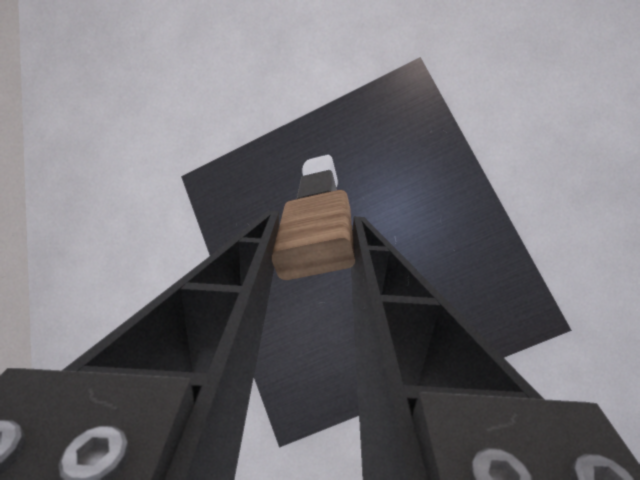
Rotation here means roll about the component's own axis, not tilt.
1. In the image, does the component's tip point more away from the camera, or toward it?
away
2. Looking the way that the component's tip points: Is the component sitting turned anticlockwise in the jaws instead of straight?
yes
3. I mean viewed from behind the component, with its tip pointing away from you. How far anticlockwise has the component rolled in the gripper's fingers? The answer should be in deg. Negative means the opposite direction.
18
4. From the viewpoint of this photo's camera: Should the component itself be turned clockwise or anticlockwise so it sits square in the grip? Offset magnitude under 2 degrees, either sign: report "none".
clockwise
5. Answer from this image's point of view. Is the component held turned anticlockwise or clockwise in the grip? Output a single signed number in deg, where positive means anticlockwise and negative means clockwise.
18
